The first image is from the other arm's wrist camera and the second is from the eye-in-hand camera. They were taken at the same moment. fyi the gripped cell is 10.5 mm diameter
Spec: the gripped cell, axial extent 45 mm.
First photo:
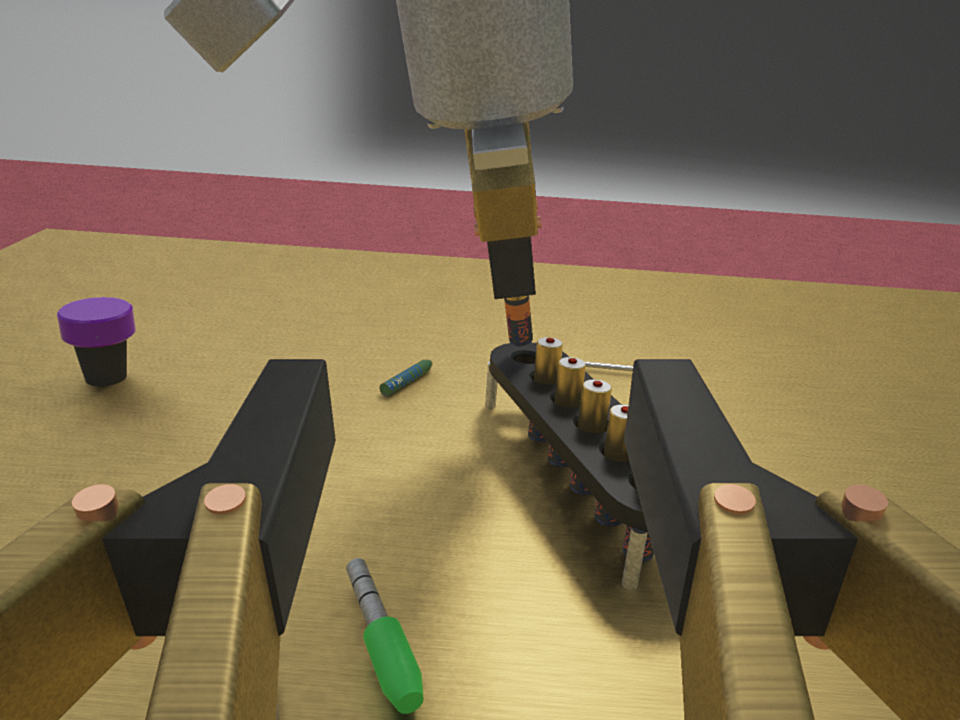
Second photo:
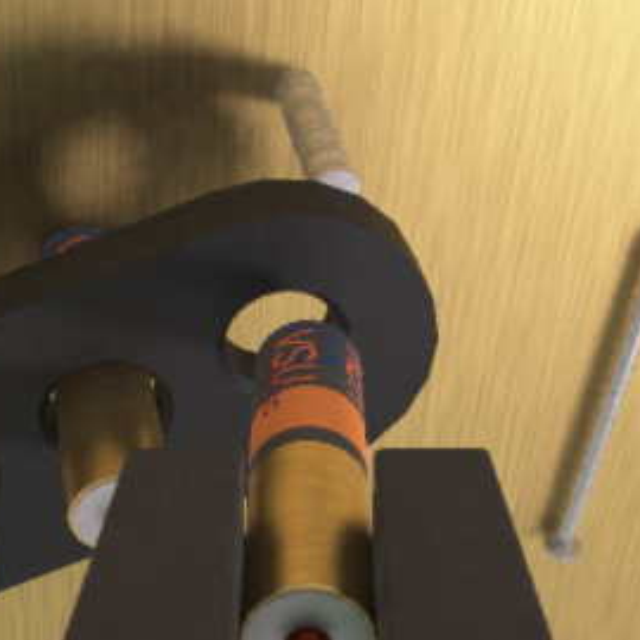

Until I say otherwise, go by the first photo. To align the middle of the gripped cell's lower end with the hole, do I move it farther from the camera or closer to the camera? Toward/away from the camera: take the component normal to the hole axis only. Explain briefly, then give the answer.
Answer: The first photo: leading end at x=521, y=339, hole at x=526, y=356
The second photo: leading end at x=308, y=365, hole at x=284, y=345
Let g be the gap along the axis, d the offset away from the first photo's camera, and s the offset to the right in the first photo
s ≈ -3.2 mm
In the first photo it looks 7.1 mm out along the axis: 0.91 g + 0.41 d = 7.1
In the second photo it looks 1.7 mm across the axis (right is positive): 0.94 d - 0.34 s = 1.7
Solving: g = 7.5 mm, d = 0.7 mm
=> Closer
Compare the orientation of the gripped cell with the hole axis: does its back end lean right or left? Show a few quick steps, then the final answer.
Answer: Leading end at x=521, y=339
20 mm back along its center line: x=516, y=300
If it were straight, that would be at x=525, y=296
The difference has a component of 7.6 px left
At about 2.4 px/mm, that's 7.6 / 2.4 = 3.2 mm
Its back end leans asin(3.2 / 20) = 9° that way, so its leading end points right
=> Left
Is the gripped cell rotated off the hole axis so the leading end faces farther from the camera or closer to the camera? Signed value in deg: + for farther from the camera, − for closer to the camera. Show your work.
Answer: Leading end at x=521, y=339
20 mm back along its center line: x=516, y=300
If it were straight, that would be at x=525, y=296
The difference has a component of 3.5 px closer to the camera
At about 0.82 px/mm, that's 3.5 / 0.82 = 4.3 mm
Its back end leans asin(4.3 / 20) = 12° that way, so its leading end points farther from the camera
=> 12
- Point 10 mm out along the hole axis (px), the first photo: x=528, y=335
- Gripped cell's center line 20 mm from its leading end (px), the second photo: x=308, y=472
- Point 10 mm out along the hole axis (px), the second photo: x=302, y=406
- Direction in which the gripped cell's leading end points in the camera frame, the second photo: [0.00, -0.52, 0.85]
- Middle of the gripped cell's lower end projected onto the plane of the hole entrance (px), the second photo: x=294, y=320
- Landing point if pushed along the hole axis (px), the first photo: x=519, y=355
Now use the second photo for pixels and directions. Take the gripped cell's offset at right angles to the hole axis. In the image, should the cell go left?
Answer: Yes
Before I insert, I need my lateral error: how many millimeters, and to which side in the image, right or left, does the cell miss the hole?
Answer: 1.7 mm, right
